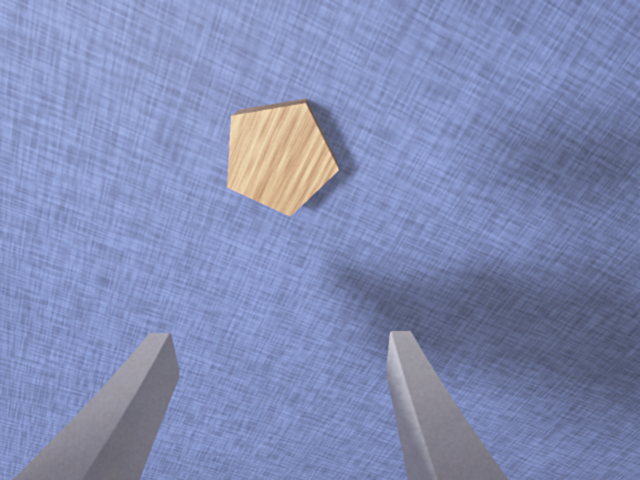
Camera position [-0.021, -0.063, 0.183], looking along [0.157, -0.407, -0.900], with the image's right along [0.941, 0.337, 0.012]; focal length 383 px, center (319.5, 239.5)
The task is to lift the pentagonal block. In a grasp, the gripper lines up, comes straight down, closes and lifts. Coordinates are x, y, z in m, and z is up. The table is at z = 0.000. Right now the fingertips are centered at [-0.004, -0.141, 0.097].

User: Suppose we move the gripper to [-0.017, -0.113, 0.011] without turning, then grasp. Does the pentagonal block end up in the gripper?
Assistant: Yes.

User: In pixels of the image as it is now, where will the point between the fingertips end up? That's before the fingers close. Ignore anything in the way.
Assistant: [286, 169]

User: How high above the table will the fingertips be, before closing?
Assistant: 0.011 m

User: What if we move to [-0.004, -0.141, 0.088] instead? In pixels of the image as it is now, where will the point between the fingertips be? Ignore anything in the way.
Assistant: [284, 333]

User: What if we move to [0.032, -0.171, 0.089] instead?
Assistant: [353, 424]
